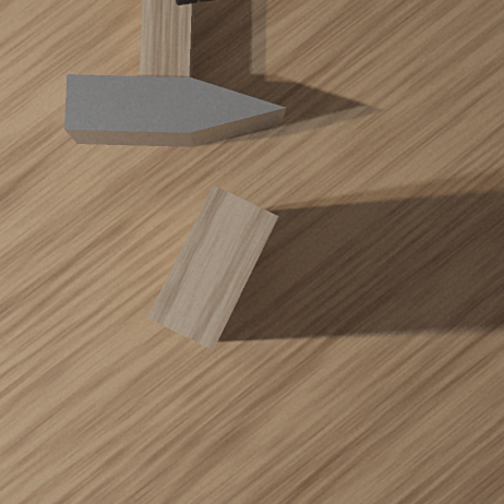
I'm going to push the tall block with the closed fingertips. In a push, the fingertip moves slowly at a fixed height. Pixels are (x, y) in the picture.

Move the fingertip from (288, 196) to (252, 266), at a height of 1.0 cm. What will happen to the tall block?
It slides, and turns clockwise by about 15° (seen from above).
